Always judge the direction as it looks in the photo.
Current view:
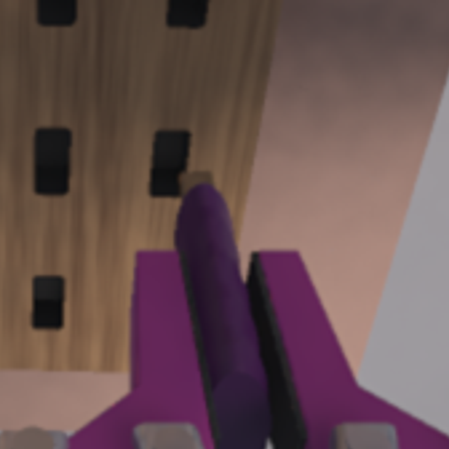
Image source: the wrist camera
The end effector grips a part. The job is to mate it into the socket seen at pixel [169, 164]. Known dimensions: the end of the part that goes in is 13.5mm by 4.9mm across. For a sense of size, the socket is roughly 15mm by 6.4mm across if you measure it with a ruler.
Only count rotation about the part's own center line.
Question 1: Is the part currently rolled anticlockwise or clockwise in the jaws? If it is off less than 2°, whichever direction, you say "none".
anticlockwise

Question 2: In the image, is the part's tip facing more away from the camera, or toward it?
away

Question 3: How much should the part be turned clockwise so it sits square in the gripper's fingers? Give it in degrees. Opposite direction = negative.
+8
